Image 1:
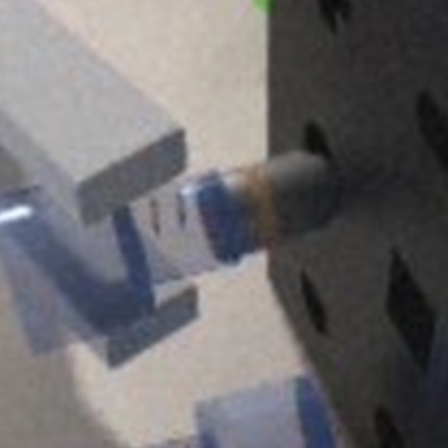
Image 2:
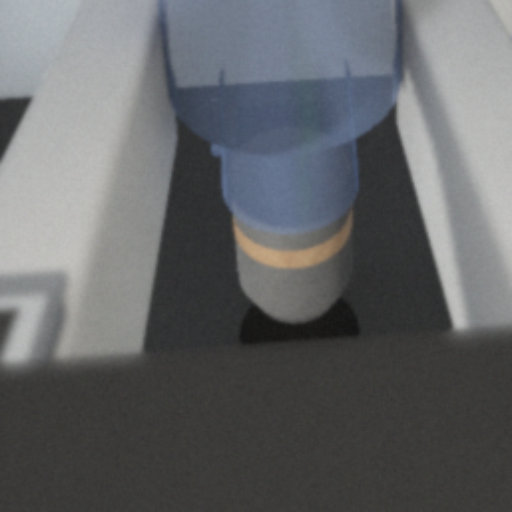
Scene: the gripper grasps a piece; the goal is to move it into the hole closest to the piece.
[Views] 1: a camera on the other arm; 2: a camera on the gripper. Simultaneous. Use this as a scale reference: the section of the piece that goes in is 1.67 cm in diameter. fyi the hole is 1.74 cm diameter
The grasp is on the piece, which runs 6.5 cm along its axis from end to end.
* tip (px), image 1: (329, 186)
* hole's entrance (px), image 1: (320, 163)
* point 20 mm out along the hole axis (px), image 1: (226, 190)
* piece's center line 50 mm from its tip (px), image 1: (87, 256)
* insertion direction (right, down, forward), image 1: [0.93, -0.31, 0.18]
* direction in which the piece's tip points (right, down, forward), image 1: [0.93, -0.31, 0.18]
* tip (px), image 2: (296, 291)
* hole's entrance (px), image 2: (299, 331)
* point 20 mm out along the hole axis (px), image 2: (294, 234)
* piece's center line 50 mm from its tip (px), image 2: (282, 22)
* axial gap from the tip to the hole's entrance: 0.7 mm
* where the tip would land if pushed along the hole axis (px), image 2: (296, 295)
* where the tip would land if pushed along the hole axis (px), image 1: (333, 185)
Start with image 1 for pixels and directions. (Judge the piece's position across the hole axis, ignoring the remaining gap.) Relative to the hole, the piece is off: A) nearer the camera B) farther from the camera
A
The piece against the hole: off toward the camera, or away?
toward the camera
